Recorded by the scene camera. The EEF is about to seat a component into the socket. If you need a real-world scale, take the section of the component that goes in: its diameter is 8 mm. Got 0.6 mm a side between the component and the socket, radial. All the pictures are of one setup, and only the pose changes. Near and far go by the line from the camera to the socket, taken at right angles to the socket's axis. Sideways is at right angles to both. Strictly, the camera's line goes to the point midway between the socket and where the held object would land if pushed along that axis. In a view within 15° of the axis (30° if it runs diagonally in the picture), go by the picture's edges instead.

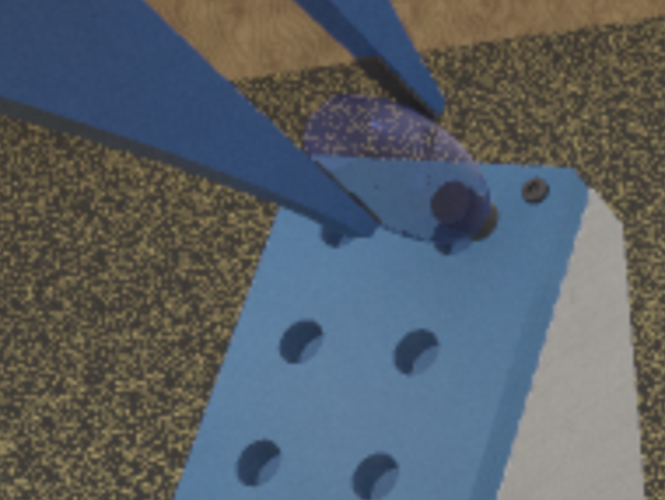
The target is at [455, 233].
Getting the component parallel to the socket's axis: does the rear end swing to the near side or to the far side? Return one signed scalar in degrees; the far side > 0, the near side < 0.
5

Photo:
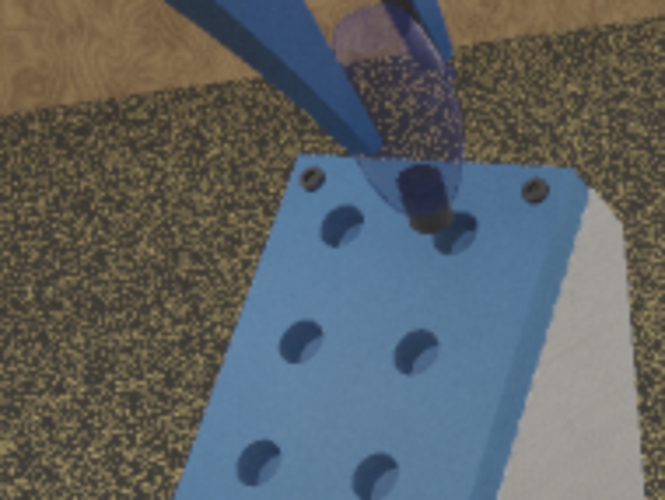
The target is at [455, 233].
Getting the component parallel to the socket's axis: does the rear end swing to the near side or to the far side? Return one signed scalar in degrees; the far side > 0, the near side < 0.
-3
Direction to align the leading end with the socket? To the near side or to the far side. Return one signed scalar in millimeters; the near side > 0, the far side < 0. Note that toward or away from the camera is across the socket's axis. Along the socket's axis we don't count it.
3

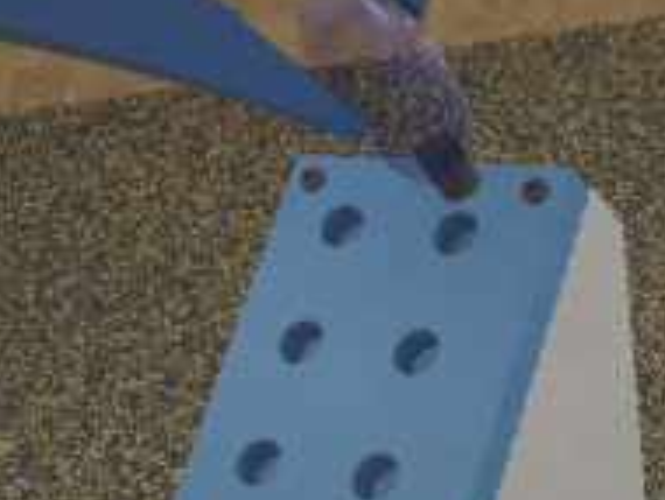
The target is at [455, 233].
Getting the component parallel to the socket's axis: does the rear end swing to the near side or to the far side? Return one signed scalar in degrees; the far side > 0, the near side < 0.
-17
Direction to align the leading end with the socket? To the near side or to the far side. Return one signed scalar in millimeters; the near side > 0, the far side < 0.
1

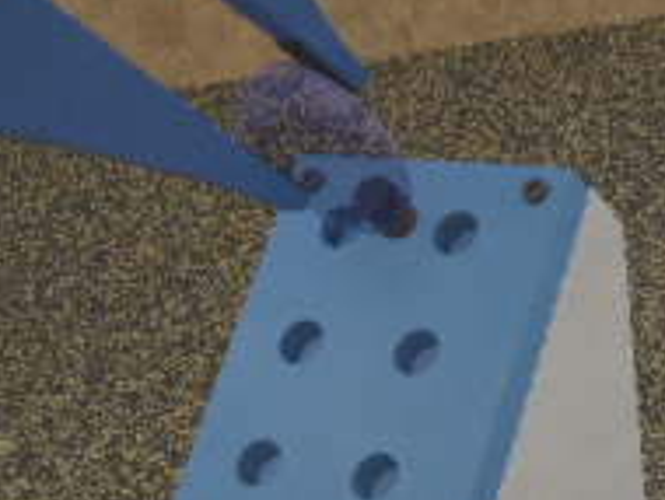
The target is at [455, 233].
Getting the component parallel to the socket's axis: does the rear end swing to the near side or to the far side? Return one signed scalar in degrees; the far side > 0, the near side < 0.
0
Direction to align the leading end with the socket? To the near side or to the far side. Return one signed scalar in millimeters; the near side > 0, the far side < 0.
11

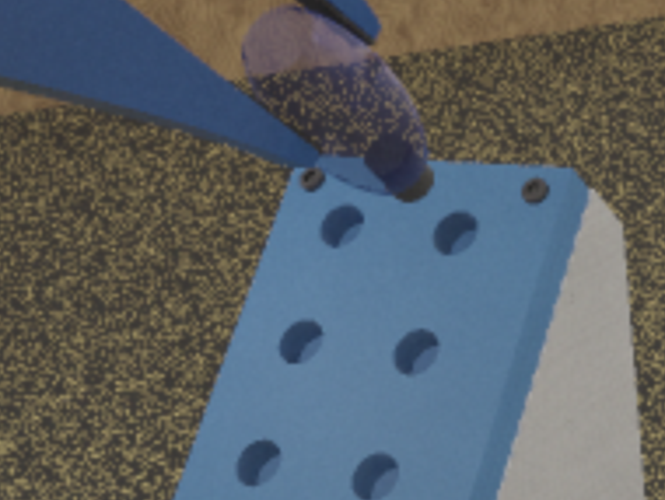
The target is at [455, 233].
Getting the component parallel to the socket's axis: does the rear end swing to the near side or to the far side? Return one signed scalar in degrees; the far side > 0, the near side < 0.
0
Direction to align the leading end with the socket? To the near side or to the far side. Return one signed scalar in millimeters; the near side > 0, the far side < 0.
-2

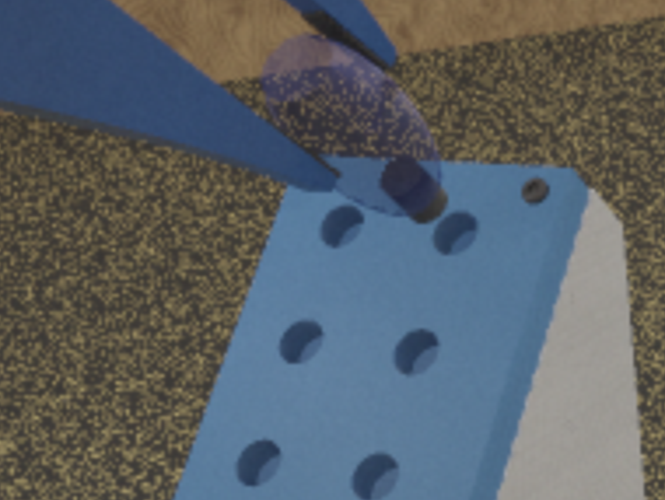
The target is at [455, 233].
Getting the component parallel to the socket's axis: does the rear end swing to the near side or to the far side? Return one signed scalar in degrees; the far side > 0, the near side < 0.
0
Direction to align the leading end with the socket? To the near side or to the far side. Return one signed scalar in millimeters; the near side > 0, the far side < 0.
0
